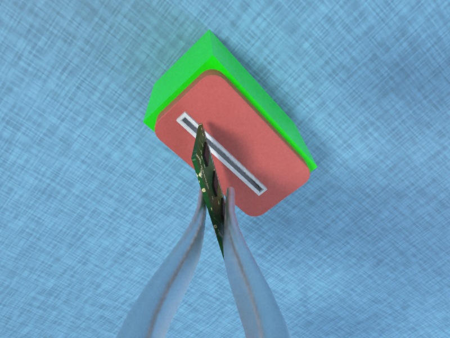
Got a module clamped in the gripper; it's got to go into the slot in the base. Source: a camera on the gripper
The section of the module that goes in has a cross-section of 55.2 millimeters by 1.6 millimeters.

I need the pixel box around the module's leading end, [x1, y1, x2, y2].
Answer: [199, 124, 232, 224]
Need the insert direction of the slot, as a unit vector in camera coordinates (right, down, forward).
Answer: [-0.06, -0.52, 0.85]
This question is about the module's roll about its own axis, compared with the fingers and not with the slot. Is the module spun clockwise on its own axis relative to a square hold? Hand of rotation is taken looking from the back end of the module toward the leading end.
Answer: No
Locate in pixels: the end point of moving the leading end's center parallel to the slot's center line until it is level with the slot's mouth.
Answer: (215, 167)
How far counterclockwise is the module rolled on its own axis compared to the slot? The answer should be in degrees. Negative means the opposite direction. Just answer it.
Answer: -28.2
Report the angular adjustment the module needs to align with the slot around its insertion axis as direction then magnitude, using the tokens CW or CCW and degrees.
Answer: CCW 28.2
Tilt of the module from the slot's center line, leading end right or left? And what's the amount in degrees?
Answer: 3.4° right
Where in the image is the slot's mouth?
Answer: (224, 157)
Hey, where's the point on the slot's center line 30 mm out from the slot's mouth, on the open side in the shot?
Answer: (229, 192)
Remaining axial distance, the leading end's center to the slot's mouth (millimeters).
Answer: 9 mm
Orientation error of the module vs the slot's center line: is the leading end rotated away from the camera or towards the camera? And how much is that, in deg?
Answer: 6.5° away
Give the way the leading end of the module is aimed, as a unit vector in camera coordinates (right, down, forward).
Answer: [0.01, -0.42, 0.91]
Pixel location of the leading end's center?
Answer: (216, 177)
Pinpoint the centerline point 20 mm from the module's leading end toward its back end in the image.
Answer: (215, 198)
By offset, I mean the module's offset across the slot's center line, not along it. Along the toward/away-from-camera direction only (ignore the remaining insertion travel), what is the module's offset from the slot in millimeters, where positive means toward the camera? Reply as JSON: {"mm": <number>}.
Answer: {"mm": -5}
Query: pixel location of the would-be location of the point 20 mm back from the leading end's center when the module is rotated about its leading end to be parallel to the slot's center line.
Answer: (218, 202)
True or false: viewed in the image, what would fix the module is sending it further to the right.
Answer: True
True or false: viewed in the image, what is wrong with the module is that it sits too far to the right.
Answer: False
